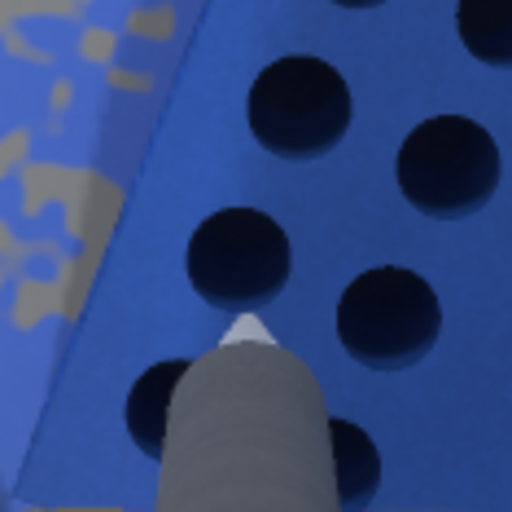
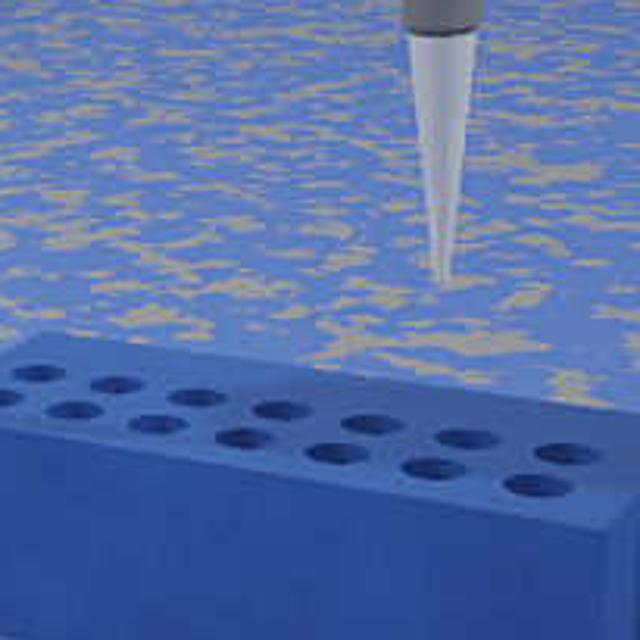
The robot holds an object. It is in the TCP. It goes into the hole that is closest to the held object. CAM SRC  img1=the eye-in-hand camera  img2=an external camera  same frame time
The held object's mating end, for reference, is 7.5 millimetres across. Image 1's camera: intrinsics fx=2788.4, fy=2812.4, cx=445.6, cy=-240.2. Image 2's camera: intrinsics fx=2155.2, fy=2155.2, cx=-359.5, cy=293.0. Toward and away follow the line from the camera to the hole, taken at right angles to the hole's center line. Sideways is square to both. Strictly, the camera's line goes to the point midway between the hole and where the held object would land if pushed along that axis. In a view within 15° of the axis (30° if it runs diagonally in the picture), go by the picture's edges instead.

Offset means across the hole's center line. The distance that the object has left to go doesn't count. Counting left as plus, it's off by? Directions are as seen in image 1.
-0.9 mm
